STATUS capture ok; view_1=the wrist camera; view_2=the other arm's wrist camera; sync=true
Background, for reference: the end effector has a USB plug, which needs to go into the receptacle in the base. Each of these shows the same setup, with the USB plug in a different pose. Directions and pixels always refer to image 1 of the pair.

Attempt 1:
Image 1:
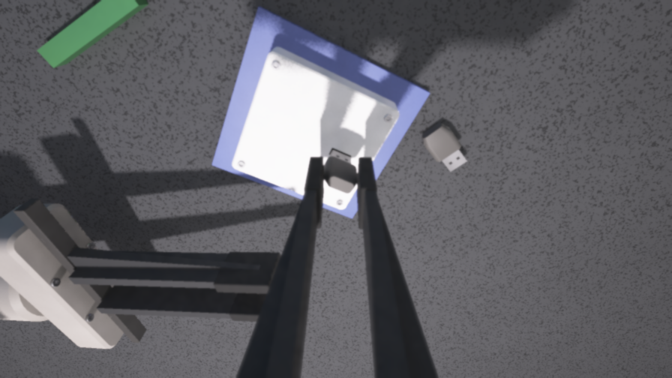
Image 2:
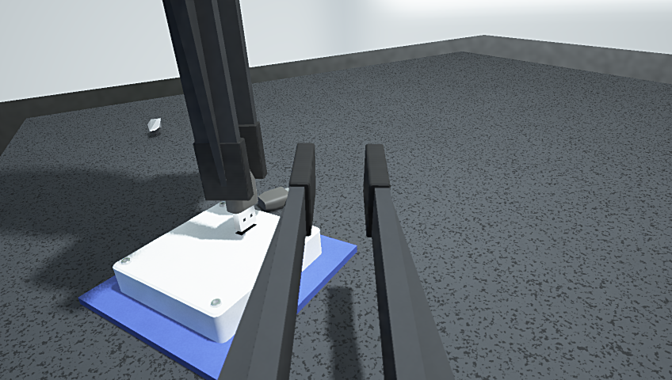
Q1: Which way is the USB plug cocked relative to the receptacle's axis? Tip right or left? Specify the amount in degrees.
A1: 0 deg
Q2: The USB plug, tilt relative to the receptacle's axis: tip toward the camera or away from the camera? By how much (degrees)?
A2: 0 deg
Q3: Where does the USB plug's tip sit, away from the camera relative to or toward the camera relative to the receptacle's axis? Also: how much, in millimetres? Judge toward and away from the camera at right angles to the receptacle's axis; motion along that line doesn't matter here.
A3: 0 mm
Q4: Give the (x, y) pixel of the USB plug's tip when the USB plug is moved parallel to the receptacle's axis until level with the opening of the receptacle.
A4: (340, 155)

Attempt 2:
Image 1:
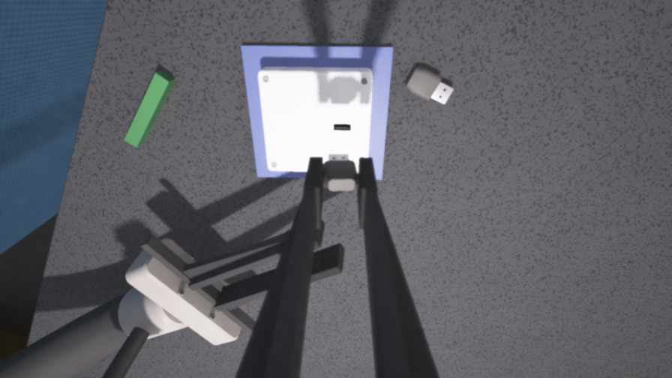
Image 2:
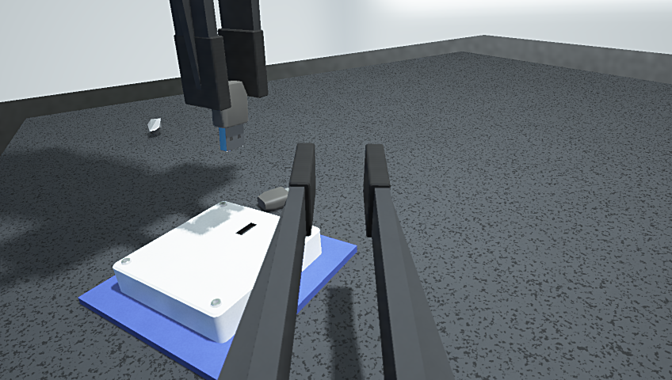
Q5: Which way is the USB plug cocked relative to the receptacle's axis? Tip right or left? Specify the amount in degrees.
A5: left, 6 deg
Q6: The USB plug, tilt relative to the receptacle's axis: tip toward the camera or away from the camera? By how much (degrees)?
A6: toward, 2 deg
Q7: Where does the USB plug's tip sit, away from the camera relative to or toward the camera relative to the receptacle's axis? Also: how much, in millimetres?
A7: away, 2 mm
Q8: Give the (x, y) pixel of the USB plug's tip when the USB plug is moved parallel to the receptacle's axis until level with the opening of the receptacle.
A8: (340, 129)

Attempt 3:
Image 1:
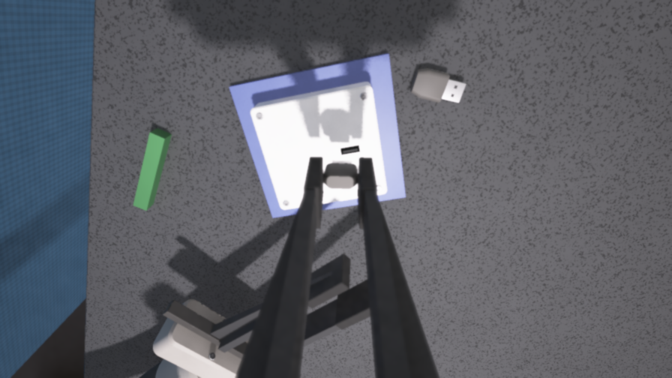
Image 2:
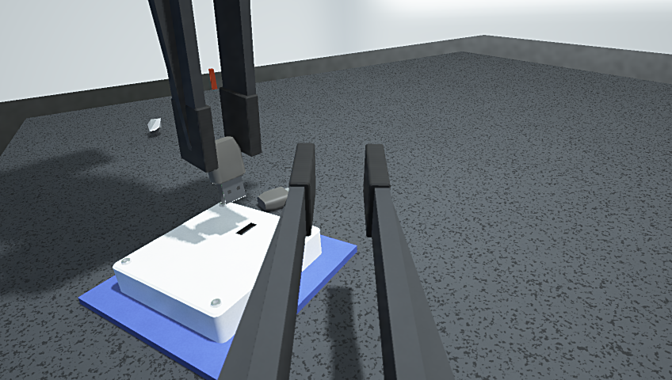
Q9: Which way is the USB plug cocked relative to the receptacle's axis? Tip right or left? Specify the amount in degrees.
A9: right, 1 deg
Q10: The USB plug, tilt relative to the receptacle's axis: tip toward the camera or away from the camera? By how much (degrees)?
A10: away, 5 deg
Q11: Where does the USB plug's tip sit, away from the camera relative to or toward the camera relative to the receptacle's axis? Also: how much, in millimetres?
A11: away, 1 mm
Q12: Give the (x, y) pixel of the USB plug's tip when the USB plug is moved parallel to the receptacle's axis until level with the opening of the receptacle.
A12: (342, 151)

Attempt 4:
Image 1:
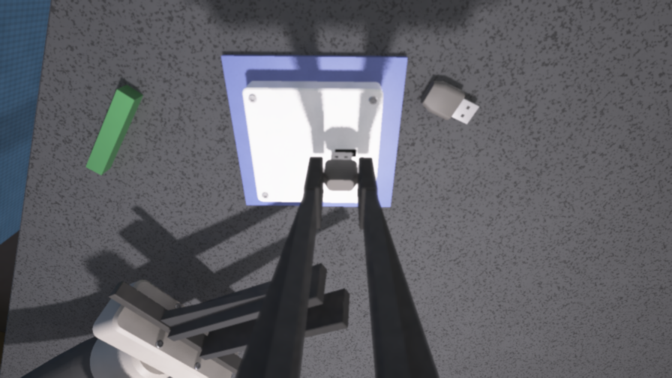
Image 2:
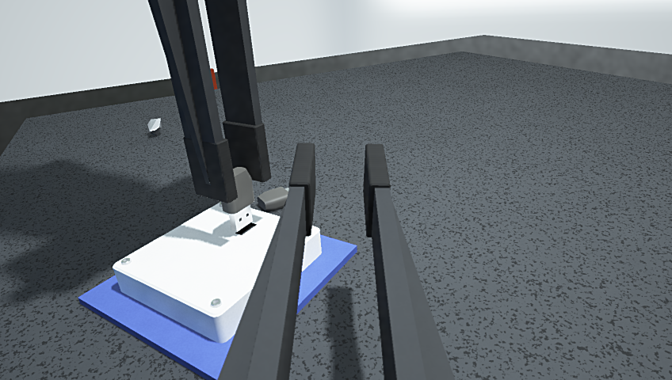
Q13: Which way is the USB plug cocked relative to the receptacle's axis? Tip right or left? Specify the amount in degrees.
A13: right, 1 deg
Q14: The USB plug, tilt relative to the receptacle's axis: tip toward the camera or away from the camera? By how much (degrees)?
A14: toward, 3 deg
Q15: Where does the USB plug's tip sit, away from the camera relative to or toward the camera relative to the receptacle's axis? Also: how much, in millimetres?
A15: 0 mm
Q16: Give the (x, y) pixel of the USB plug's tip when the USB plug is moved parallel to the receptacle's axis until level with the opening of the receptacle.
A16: (341, 152)

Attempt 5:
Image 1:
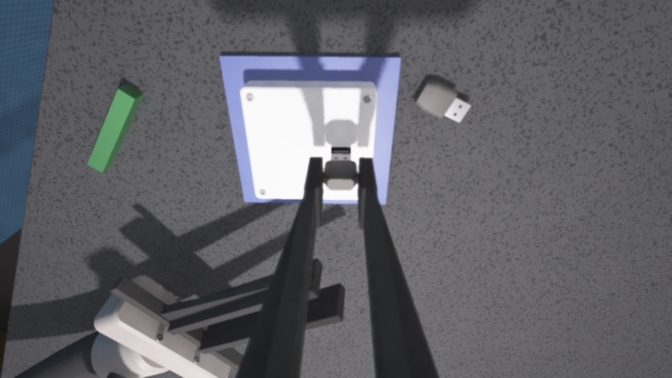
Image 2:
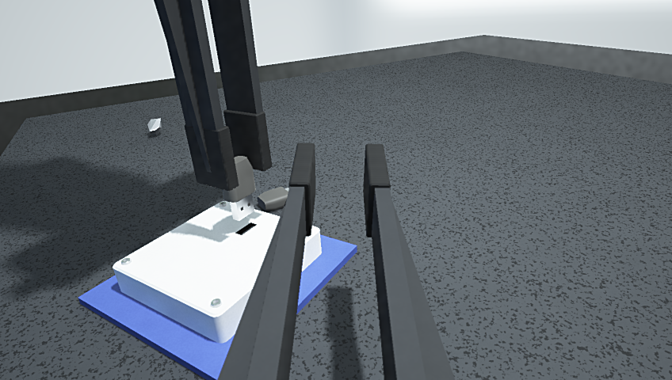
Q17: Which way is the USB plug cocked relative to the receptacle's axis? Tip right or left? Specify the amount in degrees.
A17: 0 deg
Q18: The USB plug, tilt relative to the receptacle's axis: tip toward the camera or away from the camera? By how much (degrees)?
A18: 0 deg
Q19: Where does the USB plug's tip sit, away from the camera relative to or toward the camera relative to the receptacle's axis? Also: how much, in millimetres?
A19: 0 mm
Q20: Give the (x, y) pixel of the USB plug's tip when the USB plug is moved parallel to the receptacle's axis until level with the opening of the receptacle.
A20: (341, 150)
